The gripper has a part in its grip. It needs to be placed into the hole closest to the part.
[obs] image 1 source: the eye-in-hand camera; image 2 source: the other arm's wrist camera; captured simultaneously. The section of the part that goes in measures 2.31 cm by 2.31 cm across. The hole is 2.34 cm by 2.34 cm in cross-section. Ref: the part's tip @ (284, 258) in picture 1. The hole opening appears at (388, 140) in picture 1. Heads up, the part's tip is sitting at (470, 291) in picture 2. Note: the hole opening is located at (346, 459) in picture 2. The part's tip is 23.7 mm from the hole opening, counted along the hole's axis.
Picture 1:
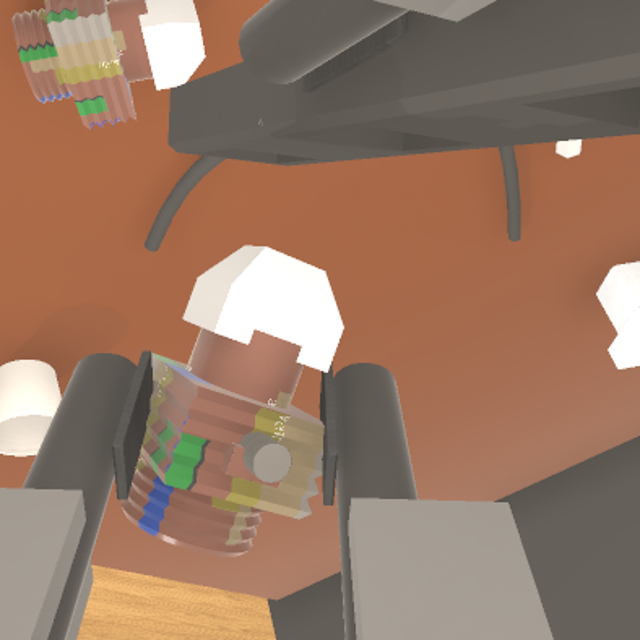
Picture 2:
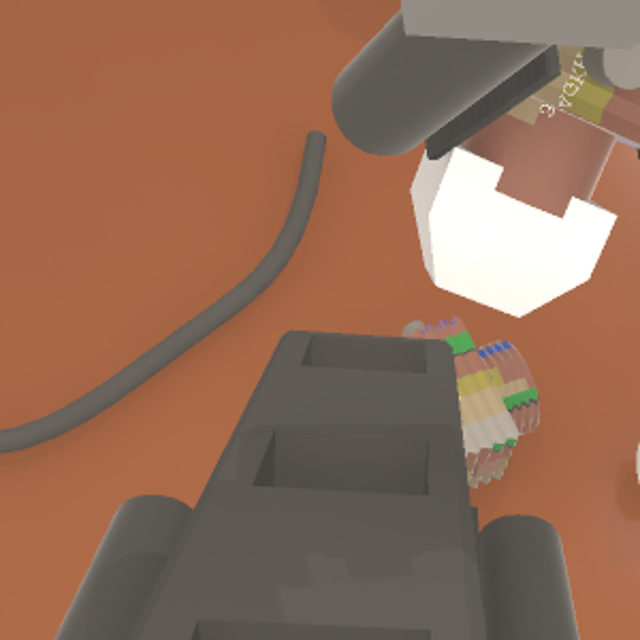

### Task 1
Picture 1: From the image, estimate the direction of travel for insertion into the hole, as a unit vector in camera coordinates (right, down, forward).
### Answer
[0.07, -0.99, -0.14]
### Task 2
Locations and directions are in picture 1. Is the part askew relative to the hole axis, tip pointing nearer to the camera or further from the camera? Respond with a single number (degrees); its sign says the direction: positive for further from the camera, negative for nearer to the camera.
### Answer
9
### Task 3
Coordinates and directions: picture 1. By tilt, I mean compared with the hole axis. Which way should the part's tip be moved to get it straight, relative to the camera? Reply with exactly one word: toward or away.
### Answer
toward
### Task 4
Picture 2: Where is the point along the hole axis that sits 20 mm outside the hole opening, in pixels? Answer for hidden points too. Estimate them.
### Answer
(351, 322)
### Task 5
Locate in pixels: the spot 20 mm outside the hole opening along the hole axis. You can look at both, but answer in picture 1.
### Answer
(380, 245)
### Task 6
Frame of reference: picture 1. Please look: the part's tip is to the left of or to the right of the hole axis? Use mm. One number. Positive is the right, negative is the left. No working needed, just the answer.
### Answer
-18.4
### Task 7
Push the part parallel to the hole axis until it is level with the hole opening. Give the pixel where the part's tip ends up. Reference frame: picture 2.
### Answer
(458, 446)
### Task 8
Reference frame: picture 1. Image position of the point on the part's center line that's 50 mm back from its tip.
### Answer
(194, 501)
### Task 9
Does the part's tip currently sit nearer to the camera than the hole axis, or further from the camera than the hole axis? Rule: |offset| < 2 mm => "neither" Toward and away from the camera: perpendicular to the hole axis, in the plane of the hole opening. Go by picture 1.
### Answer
neither
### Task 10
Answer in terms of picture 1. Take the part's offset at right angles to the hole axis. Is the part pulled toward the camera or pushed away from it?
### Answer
pulled
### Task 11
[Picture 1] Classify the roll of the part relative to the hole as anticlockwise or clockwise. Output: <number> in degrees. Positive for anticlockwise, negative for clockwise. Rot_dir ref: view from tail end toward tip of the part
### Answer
7
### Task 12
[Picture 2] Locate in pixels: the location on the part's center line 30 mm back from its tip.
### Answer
(556, 83)
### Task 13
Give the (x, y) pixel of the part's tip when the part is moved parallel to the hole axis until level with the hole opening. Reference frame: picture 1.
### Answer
(292, 132)
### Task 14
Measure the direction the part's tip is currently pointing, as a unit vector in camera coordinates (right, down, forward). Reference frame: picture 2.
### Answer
[-0.38, 0.87, 0.32]
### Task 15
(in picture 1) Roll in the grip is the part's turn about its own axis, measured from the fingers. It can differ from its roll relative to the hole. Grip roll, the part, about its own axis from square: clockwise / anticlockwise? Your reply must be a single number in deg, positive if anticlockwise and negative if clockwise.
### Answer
-22
